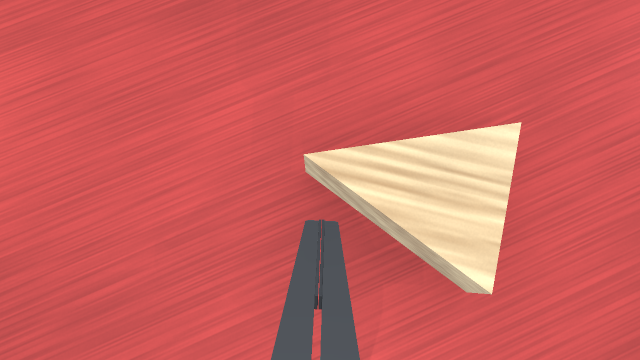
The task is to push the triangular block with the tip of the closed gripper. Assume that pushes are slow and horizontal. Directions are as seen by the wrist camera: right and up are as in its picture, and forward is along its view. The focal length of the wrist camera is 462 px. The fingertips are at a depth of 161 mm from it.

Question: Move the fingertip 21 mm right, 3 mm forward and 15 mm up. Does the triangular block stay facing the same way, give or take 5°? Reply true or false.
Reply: false
